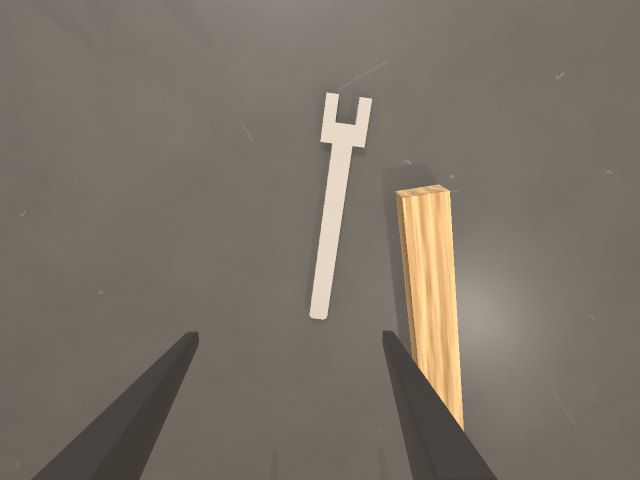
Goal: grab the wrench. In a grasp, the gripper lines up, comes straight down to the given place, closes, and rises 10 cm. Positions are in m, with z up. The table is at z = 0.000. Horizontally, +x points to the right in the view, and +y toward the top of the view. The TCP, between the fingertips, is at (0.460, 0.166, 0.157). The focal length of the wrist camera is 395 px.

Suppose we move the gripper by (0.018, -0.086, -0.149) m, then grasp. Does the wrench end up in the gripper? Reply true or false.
false

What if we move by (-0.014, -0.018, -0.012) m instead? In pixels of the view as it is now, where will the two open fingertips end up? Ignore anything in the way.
(174, 364) and (336, 363)

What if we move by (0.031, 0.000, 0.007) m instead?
(294, 348) and (488, 348)

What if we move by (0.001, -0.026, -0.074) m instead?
(246, 304) and (360, 304)
